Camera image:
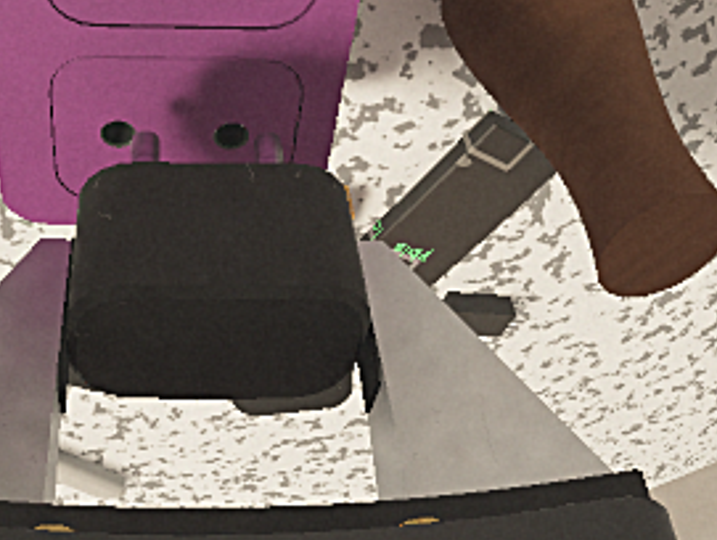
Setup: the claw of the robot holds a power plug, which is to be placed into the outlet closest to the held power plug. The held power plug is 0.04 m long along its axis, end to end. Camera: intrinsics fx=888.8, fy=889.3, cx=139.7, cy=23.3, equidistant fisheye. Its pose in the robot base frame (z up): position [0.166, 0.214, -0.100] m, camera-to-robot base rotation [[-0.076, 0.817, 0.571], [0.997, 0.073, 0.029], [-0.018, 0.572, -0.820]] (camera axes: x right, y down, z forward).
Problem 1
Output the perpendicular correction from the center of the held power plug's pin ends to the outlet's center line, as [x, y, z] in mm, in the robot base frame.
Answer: [7.4, -4.1, 0.0]
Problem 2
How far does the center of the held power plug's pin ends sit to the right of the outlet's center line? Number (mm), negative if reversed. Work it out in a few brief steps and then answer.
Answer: Tip at (206, 139), outlet at (174, 135)
Gap along the axis ≈ 8.8 mm
Pushed straight in, it lands at (204, 103)
Its miss has a component of 31.0 px to the right
Scale that way ≈ 6.04 px/mm
Offset = 31.0 / 6.04 = 5.1 mm
So: 5.1
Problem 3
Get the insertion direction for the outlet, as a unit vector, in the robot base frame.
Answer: [0.00, 0.00, -1.00]
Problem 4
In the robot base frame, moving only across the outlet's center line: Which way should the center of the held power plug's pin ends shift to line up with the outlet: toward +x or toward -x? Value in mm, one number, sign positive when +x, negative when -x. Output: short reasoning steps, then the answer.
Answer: Move to the right ≈ -5.1 mm, along [-0.14, 0.99, 0.00]
Move further from the camera ≈ 6.8 mm, along [0.99, 0.14, 0.00]
x: -5.1 × -0.14 + 6.8 × 0.99 = 7.4 mm
So: 7.4
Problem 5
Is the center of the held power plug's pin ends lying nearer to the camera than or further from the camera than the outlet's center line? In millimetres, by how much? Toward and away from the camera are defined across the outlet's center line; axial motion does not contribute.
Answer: 6.8 mm nearer
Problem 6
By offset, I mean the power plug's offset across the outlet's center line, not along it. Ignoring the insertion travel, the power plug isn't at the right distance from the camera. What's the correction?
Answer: Move it farther from the camera.
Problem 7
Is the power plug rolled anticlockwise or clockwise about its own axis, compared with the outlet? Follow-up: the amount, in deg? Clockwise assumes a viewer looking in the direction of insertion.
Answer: 0°
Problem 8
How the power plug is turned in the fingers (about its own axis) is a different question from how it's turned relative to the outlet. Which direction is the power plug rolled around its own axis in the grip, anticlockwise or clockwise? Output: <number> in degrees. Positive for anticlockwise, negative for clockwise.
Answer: 0
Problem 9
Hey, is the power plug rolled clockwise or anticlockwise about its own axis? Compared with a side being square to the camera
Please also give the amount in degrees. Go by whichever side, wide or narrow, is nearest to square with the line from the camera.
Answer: 6° clockwise
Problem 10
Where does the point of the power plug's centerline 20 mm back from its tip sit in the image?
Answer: (212, 236)
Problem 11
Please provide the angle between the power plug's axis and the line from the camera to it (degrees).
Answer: 42
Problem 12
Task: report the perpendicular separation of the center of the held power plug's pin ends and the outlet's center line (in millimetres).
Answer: 8.5
